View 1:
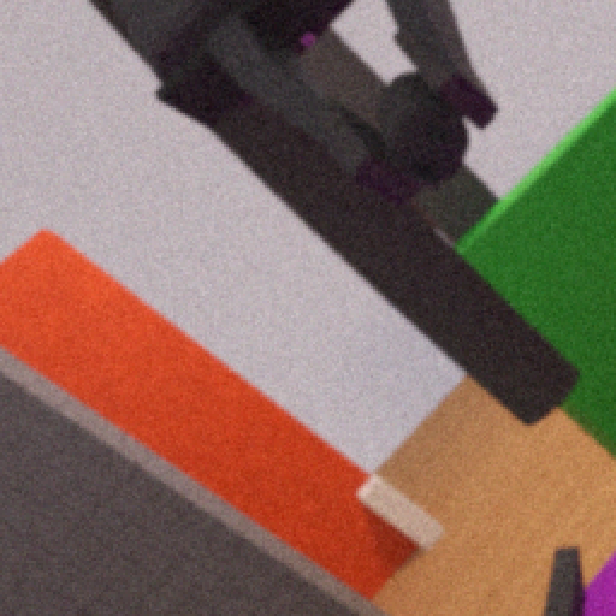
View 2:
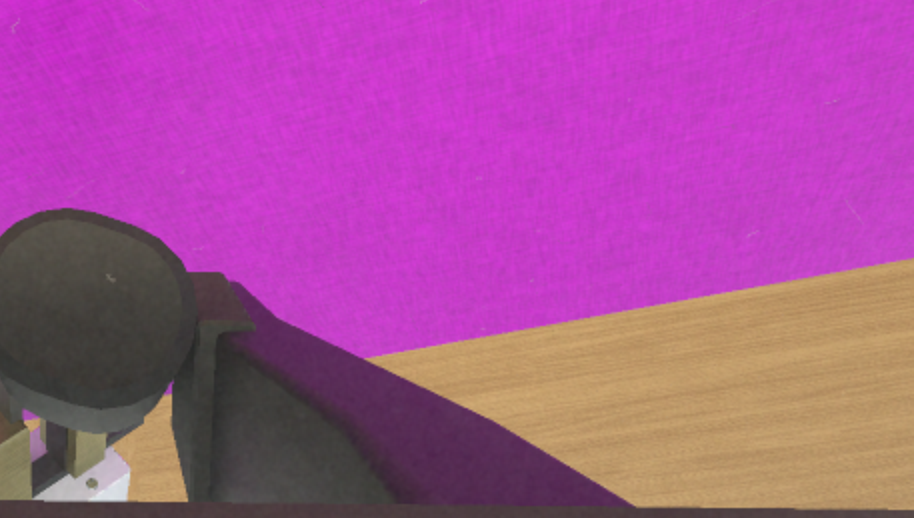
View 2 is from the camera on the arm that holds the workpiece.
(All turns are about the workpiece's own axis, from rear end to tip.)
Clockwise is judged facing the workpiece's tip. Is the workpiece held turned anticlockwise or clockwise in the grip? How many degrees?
18.9° anticlockwise
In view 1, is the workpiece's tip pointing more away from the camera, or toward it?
Toward
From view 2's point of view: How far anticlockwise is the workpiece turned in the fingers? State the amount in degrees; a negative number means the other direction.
-18.9
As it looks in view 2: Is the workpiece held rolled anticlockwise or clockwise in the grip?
Clockwise
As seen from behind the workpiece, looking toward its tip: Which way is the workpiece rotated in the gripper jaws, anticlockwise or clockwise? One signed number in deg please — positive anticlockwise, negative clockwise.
-18.9
